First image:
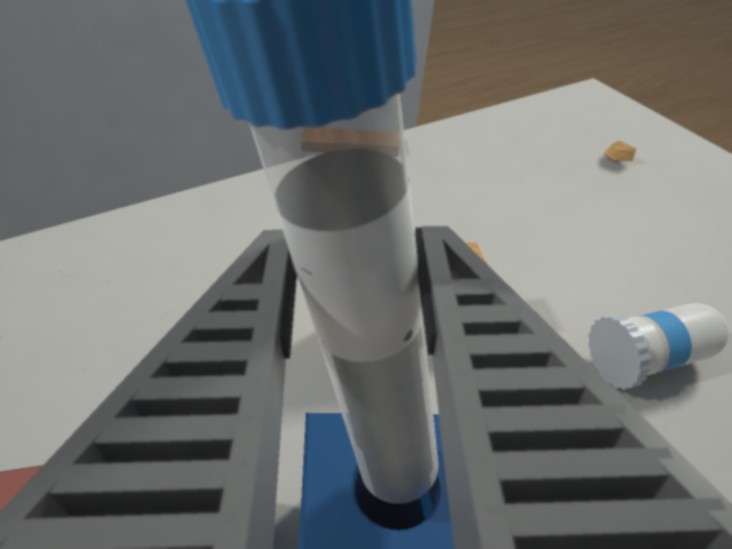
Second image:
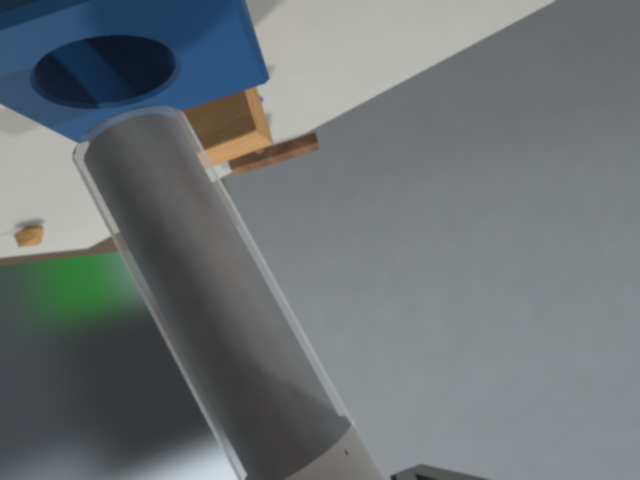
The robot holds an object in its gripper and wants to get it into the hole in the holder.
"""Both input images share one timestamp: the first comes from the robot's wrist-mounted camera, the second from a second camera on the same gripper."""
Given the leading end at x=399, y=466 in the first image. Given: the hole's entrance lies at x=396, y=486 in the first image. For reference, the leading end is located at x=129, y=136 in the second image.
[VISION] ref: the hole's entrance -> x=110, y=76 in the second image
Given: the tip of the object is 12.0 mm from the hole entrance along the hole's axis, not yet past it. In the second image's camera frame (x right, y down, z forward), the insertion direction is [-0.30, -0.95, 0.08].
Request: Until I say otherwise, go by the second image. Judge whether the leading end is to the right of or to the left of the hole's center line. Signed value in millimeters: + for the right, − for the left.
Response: 0.4
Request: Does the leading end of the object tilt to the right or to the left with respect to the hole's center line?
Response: Left
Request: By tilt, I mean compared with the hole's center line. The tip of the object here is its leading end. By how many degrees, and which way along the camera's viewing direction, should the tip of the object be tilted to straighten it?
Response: 4° toward the camera
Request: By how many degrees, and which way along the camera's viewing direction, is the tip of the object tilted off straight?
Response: 4° away from the camera
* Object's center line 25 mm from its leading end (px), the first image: x=389, y=419
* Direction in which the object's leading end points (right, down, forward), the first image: [0.14, 0.70, 0.70]
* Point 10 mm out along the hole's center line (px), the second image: x=124, y=126
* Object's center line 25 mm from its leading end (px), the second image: x=193, y=255
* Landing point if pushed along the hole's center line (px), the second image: x=112, y=76
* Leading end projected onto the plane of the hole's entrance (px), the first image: x=394, y=485
